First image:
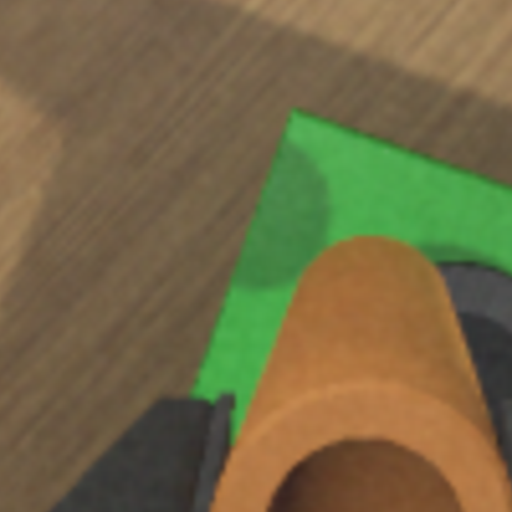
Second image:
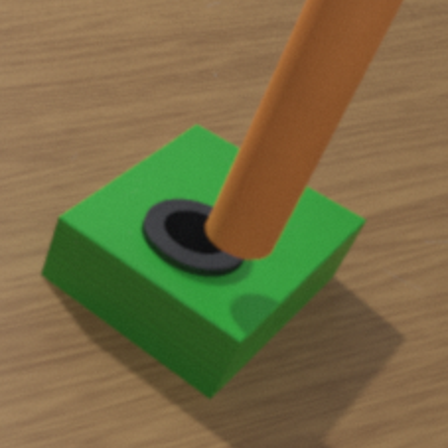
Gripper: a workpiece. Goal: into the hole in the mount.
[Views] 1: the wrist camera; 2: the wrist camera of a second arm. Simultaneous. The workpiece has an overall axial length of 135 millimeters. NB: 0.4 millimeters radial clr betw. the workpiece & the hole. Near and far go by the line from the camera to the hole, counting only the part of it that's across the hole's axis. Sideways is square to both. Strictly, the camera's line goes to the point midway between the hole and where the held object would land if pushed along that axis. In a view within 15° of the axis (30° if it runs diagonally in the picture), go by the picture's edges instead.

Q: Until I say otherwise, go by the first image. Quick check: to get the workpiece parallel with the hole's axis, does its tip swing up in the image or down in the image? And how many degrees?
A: 0°

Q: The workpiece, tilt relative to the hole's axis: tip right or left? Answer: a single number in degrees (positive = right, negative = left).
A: 0

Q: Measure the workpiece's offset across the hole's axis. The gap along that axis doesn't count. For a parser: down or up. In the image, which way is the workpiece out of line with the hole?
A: up

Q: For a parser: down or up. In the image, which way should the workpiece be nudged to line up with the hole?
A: down
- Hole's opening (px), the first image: (459, 396)
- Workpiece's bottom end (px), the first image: (371, 317)
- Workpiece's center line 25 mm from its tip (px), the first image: (370, 341)
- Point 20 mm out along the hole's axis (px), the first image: (465, 419)
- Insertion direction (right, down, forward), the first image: [0.01, 0.18, 0.98]
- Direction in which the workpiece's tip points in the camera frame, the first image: [0.01, 0.18, 0.98]
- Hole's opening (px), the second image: (196, 231)
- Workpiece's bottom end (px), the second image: (239, 236)
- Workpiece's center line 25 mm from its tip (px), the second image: (274, 164)
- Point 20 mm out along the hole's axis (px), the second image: (219, 178)
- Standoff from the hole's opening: 11.3 mm
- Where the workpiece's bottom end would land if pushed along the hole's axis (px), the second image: (225, 265)
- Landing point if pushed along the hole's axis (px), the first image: (371, 308)

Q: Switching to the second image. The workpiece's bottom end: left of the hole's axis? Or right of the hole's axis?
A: Right

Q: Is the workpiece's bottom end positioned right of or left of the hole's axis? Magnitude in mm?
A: 10.6 mm right
